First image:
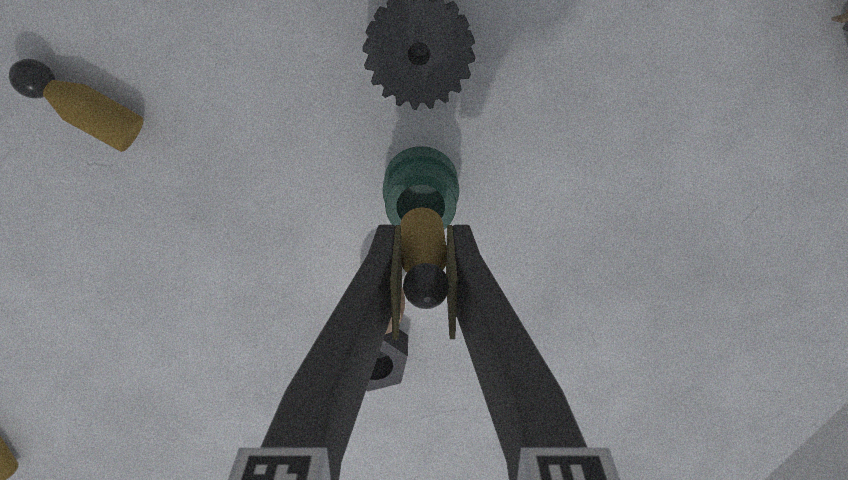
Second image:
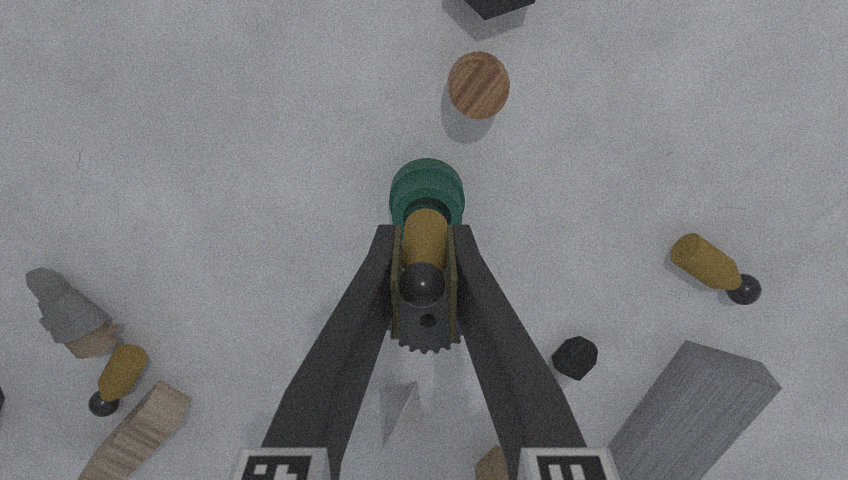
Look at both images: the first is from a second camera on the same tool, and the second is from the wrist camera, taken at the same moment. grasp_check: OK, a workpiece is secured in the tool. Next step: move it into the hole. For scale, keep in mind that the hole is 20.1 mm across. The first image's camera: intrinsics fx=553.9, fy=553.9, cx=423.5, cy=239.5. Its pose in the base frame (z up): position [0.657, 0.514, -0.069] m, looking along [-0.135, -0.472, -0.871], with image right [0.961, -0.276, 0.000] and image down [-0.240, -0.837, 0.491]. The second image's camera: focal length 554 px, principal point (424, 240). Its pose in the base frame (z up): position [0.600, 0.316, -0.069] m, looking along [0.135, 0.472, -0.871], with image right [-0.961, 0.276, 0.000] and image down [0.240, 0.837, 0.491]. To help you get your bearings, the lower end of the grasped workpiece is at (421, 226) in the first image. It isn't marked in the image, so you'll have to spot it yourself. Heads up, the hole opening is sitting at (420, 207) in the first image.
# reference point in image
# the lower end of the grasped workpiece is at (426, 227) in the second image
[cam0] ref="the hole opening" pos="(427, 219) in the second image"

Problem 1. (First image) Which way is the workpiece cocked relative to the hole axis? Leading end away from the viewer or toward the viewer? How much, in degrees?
1° toward

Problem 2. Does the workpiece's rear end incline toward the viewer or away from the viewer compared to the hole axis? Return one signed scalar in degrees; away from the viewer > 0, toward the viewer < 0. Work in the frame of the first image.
1

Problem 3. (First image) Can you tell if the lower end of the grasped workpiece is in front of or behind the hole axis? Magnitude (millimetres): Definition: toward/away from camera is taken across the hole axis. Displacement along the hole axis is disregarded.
2.5 mm behind

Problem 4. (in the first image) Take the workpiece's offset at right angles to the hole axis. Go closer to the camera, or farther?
Closer.

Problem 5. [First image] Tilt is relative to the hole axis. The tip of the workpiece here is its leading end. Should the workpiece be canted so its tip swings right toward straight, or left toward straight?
Right

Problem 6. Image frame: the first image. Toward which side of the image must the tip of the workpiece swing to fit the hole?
Right

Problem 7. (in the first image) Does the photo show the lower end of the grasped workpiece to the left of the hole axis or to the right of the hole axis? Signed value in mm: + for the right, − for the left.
0.4

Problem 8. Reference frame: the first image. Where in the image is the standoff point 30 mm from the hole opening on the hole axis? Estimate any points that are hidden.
(420, 243)

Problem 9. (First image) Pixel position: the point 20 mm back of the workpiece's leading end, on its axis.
(423, 252)

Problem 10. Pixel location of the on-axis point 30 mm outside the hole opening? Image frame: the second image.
(427, 256)

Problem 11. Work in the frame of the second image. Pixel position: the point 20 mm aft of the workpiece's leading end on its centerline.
(424, 252)

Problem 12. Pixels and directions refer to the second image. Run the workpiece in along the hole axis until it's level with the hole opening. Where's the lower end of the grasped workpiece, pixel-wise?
(426, 213)

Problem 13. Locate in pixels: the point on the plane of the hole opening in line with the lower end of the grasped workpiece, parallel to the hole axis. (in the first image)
(421, 212)

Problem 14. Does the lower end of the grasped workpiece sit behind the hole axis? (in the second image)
No

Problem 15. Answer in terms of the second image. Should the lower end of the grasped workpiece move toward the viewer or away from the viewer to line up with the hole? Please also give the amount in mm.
2.5 mm away
